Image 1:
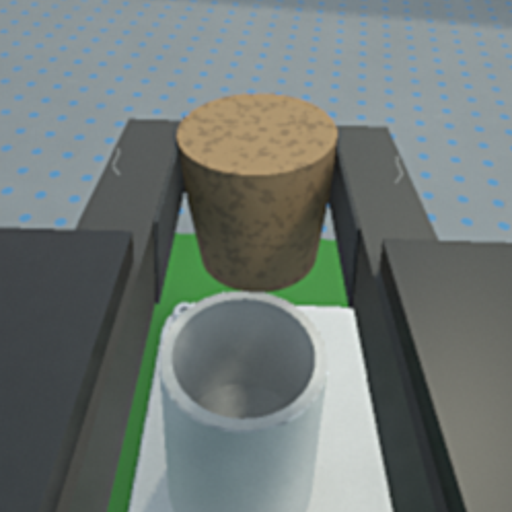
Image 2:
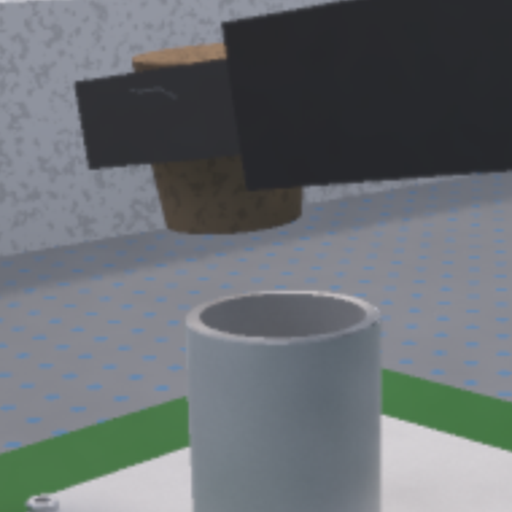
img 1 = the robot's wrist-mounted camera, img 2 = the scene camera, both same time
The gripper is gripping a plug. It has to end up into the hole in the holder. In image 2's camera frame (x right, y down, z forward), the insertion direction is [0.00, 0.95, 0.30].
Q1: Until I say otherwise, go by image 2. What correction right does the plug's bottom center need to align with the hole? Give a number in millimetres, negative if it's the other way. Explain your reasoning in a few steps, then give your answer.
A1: Bottom at (234, 219), hole at (283, 314)
Gap along the axis ≈ 14.2 mm
Pushed straight in, it lands at (236, 298)
Its miss has a component of 46.1 px left
Scale that way ≈ 5.78 px/mm
Offset = 46.1 / 5.78 = 8.0 mm
Final answer: 8.0

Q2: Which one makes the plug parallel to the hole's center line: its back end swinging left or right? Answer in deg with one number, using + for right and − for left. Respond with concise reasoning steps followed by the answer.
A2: Bottom at (234, 219)
20 mm back along its center line: (223, 104)
If it were straight, that would be at (230, 103)
The difference has a component of 7.2 px left
At about 5.9 px/mm, that's 7.2 / 5.9 = 1.2 mm
Its back end leans asin(1.2 / 20) = 3° that way, so its bottom points right
Final answer: 3

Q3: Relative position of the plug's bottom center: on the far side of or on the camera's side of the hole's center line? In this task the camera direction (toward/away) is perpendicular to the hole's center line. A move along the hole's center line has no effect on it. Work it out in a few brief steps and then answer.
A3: Image 2: bottom at (234, 219), hole at (283, 314)
Image 1: bottom at (258, 251), hole at (244, 353)
Let g be the gap along the axis, d the offset away from image 2's camera, and s the offset to the right in image 2
s ≈ -8.0 mm
In image 2 it looks 16.7 mm out along the axis: 0.96 g + 0.26 d = 16.7
In image 1 it looks 2.4 mm across the axis (right is positive): 0.7 d + 0.71 s = 2.4
Solving: g = 14.3 mm, d = 11.5 mm
Final answer: Far side
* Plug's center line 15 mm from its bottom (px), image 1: (257, 191)
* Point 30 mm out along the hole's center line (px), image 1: (247, 238)
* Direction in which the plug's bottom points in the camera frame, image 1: [0.01, 0.88, 0.48]
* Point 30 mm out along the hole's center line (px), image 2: (279, 138)
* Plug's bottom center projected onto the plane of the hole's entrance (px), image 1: (256, 300)

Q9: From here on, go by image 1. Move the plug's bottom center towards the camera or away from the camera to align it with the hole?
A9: Towards

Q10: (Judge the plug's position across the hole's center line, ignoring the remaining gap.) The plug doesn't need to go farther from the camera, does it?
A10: No, it doesn't.

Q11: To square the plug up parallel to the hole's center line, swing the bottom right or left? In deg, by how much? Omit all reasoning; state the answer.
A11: 2 deg left

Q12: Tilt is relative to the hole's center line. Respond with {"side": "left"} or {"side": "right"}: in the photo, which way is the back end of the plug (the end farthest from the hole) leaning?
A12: {"side": "left"}
